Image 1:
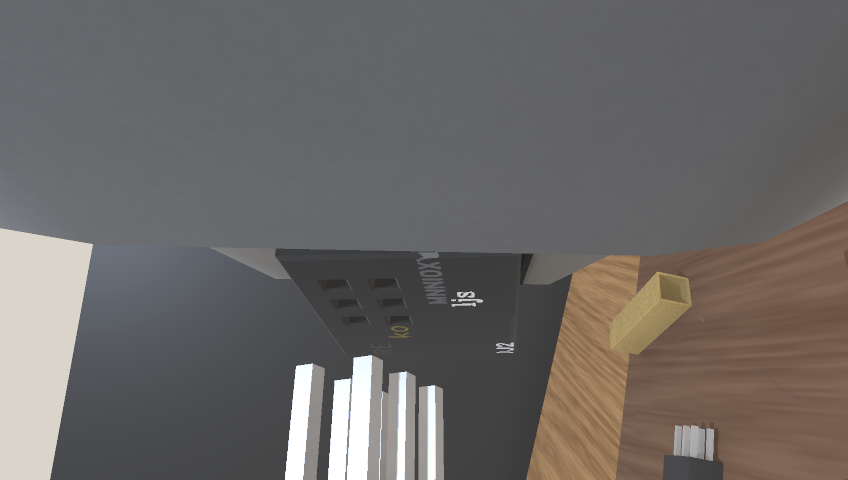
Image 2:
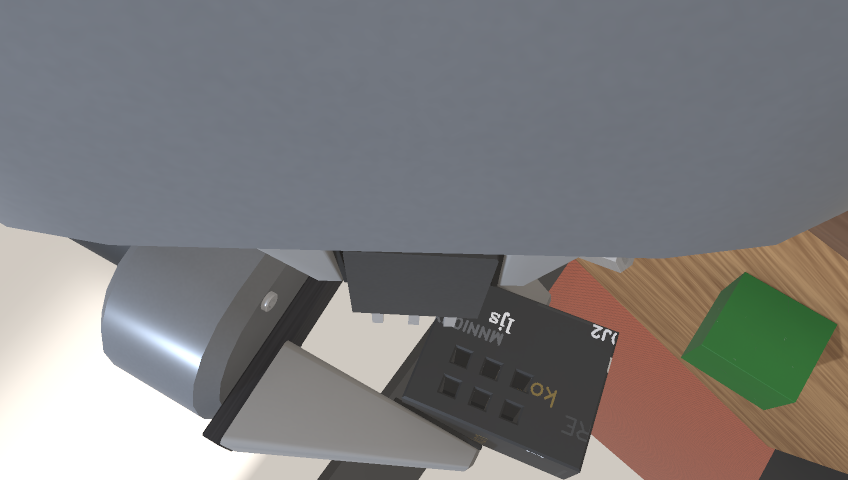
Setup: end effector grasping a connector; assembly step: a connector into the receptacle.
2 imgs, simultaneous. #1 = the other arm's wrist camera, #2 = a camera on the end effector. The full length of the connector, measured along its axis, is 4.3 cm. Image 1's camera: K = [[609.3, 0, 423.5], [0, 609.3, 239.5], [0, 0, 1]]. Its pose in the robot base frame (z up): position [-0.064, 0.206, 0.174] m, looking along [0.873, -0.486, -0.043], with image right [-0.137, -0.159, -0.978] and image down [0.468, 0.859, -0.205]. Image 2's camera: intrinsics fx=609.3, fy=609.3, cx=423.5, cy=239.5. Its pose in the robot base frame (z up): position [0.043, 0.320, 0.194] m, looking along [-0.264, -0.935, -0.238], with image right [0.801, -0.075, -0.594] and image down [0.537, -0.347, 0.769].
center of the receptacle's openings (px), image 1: [369, 304]
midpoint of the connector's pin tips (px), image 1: [374, 378]
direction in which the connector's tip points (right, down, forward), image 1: [0.00, -0.90, 0.44]
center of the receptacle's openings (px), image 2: [485, 383]
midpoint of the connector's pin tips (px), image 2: [414, 303]
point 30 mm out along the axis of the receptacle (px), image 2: [499, 349]
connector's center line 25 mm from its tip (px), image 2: [418, 256]
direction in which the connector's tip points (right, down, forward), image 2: [-0.05, 0.45, 0.89]
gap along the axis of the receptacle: 19.0 mm
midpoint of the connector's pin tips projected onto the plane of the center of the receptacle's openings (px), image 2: [415, 328]
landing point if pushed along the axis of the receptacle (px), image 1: [384, 245]

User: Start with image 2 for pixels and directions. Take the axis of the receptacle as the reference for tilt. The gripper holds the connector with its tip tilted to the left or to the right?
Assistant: The tip is tilted to the left.

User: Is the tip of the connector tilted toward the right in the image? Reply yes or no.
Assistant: no

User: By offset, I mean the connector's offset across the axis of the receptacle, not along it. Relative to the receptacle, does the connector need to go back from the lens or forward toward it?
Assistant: Forward toward the lens, 11.1 mm.

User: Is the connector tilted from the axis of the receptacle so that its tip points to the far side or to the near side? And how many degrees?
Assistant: near side, 1 degree

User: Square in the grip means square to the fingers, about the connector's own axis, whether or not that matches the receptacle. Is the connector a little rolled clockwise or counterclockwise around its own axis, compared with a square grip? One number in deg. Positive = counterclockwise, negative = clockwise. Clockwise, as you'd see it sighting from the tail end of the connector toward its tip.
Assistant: 0

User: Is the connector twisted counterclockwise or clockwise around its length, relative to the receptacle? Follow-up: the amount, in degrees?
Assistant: counterclockwise, 20 degrees

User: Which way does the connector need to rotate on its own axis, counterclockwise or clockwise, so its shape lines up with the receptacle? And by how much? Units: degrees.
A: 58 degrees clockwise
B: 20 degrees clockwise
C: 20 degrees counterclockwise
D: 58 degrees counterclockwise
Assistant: B

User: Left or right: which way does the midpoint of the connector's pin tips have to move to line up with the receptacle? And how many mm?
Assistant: right, 19.5 mm

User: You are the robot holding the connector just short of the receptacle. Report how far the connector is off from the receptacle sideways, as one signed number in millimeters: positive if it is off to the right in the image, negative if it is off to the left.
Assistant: -19.5 mm

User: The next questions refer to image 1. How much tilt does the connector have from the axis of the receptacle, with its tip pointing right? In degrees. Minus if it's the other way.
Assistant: -2

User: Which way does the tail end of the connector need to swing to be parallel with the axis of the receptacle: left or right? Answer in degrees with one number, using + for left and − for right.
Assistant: 2

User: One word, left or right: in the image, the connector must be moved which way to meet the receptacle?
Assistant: left
